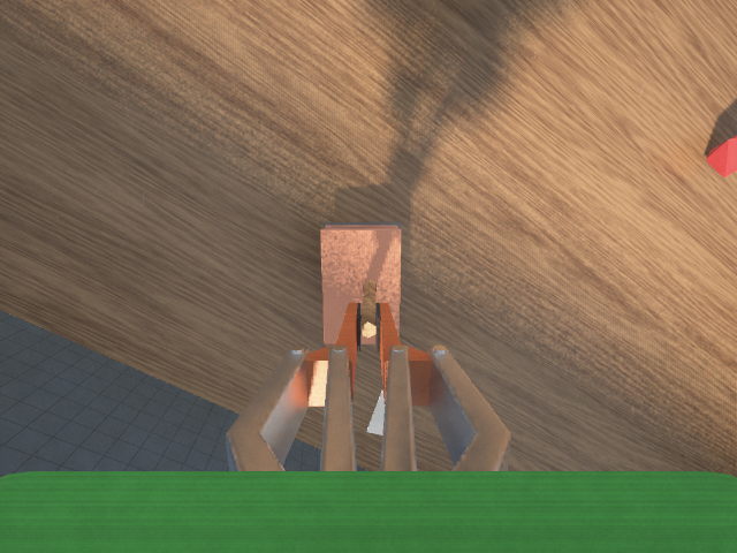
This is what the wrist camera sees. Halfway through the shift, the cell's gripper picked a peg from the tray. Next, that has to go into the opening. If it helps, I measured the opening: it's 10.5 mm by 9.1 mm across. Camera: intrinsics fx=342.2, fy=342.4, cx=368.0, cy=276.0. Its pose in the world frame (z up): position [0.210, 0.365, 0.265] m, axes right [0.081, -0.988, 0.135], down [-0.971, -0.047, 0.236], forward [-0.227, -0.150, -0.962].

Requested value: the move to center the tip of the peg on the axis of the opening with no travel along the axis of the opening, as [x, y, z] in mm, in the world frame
[-1.9, -0.2, 0.0]

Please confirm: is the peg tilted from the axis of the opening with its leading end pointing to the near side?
Yes

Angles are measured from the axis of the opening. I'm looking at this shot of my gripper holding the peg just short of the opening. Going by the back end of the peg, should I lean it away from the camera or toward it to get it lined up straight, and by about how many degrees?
Toward the camera, 4°

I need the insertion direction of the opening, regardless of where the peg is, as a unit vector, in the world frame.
[0.01, -0.13, -0.99]

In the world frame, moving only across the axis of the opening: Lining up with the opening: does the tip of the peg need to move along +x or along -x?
-x

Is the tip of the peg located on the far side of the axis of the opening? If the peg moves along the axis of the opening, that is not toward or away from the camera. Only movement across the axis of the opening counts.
No

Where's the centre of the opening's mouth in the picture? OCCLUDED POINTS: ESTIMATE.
(370, 287)

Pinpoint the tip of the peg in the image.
(369, 285)

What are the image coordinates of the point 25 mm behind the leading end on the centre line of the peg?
(369, 298)

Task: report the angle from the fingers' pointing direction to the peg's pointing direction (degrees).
3

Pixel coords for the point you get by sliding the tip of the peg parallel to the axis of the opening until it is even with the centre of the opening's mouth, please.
(369, 284)

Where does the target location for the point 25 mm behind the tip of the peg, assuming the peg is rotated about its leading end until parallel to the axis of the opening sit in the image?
(370, 296)
